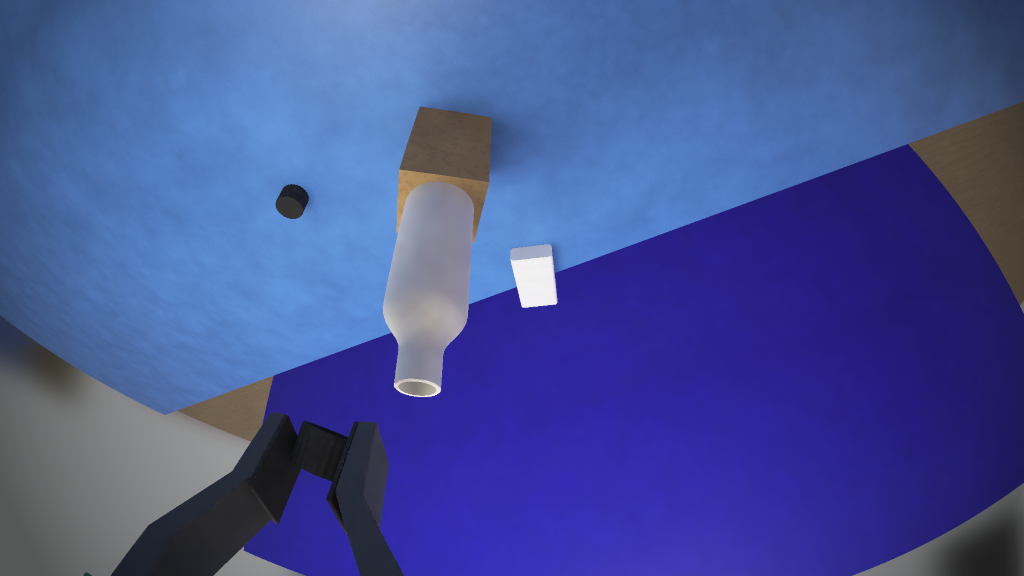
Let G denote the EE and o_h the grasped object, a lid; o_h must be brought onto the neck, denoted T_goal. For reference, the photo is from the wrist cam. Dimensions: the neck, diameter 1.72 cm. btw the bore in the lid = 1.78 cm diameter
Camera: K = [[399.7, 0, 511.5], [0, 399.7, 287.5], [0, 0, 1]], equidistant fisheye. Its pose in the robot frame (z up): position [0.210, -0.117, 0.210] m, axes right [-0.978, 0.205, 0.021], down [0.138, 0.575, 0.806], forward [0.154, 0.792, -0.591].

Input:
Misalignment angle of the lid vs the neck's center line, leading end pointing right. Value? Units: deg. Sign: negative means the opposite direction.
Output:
12.5

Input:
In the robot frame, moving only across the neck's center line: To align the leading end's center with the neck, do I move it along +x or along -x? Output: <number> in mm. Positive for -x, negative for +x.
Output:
18.6

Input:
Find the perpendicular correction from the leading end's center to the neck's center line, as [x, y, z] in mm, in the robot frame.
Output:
[-18.6, 19.6, 0.0]

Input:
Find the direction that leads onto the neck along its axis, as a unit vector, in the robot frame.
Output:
[0.00, 0.00, -1.00]

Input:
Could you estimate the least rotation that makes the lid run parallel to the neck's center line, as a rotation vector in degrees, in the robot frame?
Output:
[7, -19, 0]

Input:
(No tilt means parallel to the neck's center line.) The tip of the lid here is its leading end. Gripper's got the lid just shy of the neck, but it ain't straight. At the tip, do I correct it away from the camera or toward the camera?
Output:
Away

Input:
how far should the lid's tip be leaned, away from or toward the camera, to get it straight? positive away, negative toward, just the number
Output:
+15.7°

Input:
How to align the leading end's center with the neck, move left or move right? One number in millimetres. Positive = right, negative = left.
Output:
26.1

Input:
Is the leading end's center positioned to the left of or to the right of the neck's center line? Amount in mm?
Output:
Left, 26.1 mm

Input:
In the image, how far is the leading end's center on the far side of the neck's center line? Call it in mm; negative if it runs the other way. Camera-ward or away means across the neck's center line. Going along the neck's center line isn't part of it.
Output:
-7.1

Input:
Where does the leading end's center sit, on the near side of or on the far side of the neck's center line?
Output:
Near side

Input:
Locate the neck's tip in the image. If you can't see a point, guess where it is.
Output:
(417, 388)

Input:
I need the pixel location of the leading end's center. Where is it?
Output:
(335, 433)

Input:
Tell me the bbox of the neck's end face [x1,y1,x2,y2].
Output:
[394, 379, 440, 397]

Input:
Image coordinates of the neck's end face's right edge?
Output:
(440, 392)

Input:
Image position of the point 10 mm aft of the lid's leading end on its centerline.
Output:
(325, 462)

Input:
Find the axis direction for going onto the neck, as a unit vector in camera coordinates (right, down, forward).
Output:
[-0.02, -0.81, 0.59]

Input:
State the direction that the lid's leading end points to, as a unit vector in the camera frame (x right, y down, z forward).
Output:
[0.27, -0.87, 0.42]

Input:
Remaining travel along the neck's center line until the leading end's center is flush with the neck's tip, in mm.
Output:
22.9 mm

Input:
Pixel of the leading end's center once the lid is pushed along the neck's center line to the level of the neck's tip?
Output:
(345, 369)
